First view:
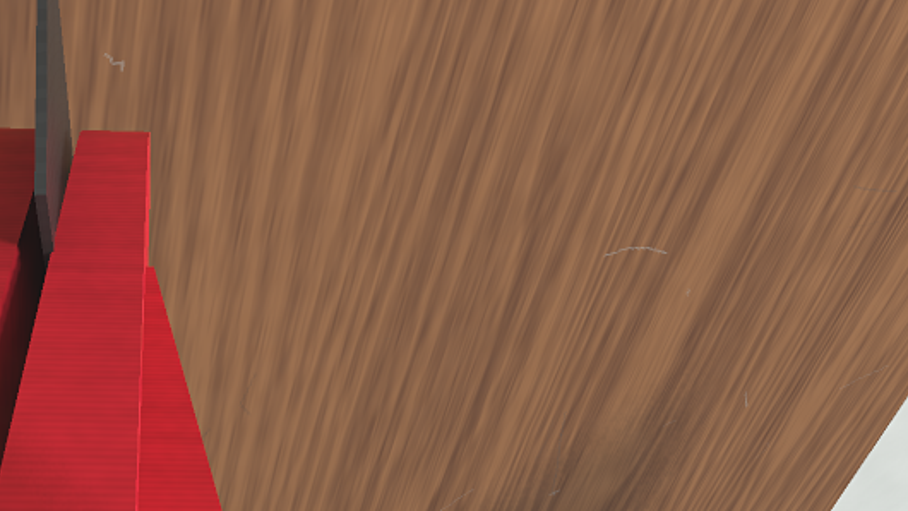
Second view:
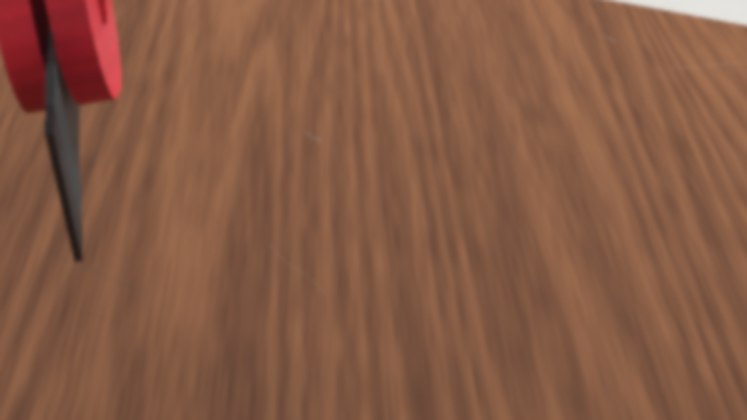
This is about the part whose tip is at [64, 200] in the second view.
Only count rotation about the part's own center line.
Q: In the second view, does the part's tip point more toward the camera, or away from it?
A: toward
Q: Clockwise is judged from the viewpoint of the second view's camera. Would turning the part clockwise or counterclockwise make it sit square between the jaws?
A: counterclockwise
